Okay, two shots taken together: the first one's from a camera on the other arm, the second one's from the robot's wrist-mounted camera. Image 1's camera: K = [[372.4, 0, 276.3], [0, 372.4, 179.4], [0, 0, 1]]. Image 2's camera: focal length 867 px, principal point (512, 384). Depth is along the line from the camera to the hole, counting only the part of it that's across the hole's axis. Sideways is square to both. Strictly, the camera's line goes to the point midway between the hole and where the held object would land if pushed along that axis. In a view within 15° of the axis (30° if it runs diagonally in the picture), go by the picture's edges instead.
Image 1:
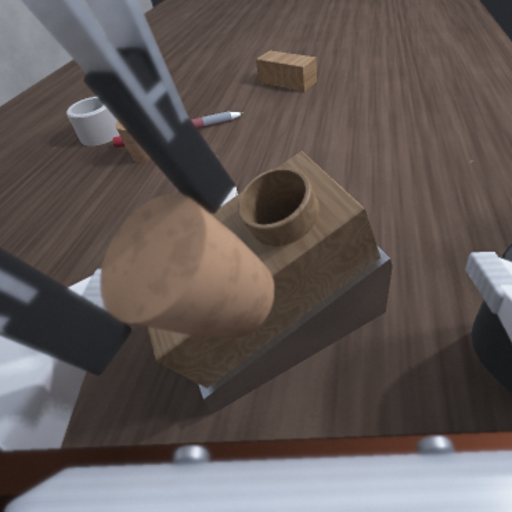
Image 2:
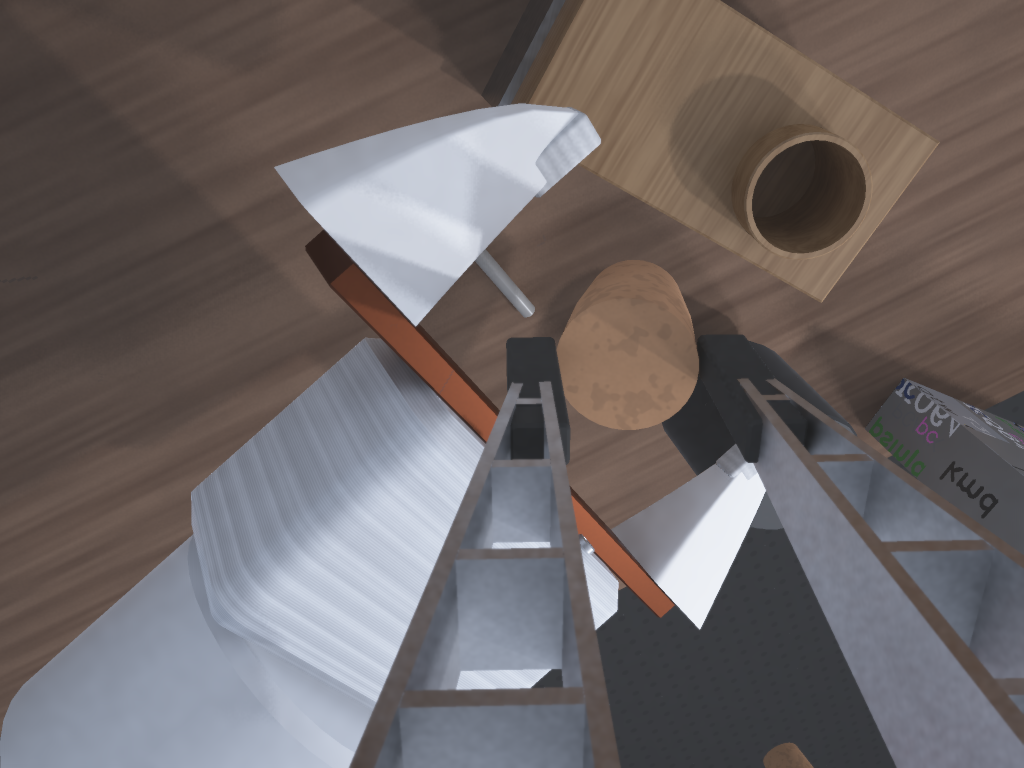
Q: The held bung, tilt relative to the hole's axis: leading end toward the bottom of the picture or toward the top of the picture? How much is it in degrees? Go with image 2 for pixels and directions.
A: down, 0.4°
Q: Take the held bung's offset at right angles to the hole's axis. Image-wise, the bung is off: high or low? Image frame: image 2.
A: Low
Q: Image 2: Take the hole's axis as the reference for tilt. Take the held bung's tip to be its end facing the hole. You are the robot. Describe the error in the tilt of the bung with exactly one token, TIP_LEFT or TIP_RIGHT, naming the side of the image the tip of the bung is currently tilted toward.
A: TIP_RIGHT
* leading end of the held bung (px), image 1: (239, 295)
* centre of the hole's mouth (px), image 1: (272, 195)
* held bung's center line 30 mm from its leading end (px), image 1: (157, 256)
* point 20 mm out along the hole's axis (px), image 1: (249, 156)
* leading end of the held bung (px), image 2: (633, 306)
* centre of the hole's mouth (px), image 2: (808, 198)
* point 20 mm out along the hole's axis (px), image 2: (843, 222)
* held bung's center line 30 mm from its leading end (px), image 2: (626, 362)
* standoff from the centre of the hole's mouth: 13.3 mm
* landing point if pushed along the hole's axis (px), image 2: (624, 285)
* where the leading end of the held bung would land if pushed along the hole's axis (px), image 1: (259, 316)
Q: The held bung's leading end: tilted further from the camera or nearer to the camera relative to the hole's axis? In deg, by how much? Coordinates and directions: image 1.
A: further, 4.7°
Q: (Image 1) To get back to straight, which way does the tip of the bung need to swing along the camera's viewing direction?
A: Toward the camera
